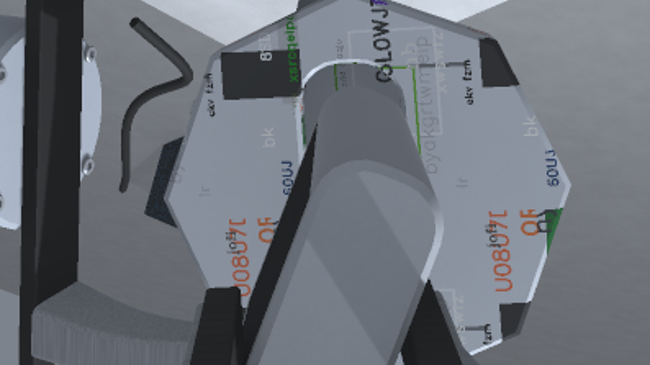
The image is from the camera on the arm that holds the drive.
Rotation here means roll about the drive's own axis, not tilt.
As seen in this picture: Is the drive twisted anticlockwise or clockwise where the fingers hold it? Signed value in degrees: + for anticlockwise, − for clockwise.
-25
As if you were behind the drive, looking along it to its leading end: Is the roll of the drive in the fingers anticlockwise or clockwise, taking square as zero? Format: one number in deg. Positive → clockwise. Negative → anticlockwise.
25
